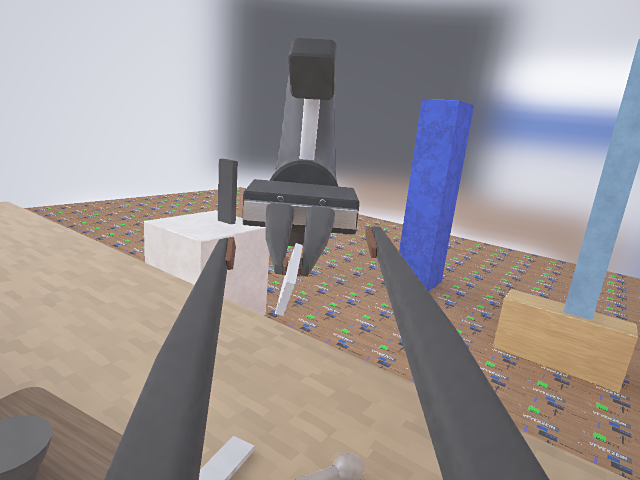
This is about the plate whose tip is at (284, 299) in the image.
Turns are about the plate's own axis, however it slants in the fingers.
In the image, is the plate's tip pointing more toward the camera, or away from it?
Toward
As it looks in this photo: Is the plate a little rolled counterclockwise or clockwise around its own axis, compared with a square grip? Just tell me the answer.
Clockwise
